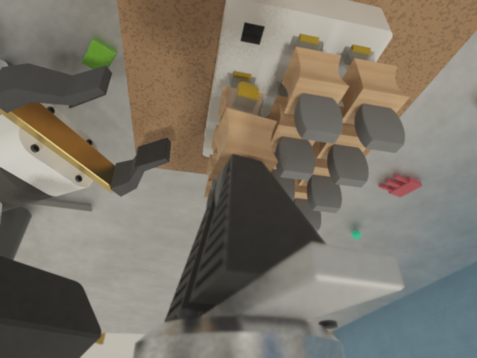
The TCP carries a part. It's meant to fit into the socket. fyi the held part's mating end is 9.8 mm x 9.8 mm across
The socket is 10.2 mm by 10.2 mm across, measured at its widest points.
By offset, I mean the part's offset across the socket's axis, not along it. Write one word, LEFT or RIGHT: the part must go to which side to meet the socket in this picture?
RIGHT

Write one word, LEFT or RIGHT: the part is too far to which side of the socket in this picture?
LEFT

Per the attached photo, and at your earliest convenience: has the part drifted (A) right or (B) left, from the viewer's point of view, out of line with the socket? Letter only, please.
B

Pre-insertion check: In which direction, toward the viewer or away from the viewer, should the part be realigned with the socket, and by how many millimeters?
Toward the viewer, 11 mm

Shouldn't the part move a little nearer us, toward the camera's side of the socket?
Yes

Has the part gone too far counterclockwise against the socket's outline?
No
